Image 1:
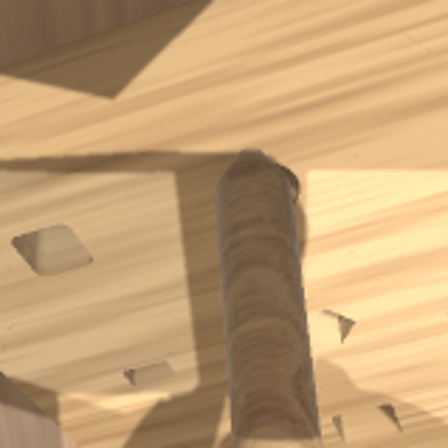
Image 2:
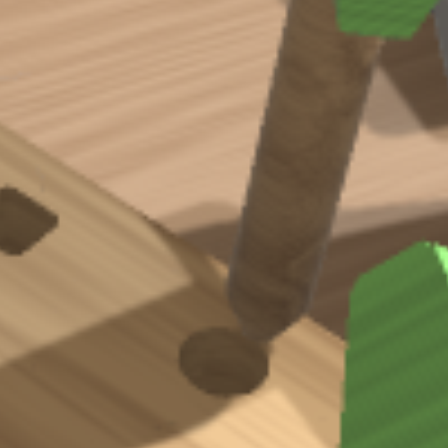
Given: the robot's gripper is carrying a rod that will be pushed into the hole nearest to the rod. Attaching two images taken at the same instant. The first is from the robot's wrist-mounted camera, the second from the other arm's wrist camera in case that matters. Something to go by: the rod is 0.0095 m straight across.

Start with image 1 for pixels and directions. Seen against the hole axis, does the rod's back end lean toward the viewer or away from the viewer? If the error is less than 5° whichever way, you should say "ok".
ok

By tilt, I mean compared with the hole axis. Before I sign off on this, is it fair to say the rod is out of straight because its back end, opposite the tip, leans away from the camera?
No

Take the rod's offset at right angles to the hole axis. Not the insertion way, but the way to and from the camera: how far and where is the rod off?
6.0 mm too close to the camera

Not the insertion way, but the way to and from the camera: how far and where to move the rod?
6.0 mm farther from the camera

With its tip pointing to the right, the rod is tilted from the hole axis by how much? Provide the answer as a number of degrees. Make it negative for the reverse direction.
0

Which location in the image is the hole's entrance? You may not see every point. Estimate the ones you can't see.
(262,190)

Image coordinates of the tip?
(250,161)

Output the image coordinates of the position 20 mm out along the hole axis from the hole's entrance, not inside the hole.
(275,313)

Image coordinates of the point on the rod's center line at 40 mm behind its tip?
(275,426)

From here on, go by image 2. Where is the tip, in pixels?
(259,328)

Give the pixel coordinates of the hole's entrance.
(223,361)

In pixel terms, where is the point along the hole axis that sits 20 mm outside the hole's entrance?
(248,234)

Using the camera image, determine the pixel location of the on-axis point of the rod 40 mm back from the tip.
(329,49)

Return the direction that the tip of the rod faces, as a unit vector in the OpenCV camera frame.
[-0.08, 0.73, 0.68]

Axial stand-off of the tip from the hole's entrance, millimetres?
0.7 mm

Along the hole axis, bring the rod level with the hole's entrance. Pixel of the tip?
(258,332)

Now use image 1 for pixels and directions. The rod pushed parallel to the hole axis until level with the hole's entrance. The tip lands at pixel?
(250,156)

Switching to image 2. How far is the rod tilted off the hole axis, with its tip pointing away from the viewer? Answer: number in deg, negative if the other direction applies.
-2

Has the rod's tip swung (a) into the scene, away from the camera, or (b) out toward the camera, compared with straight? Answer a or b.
b
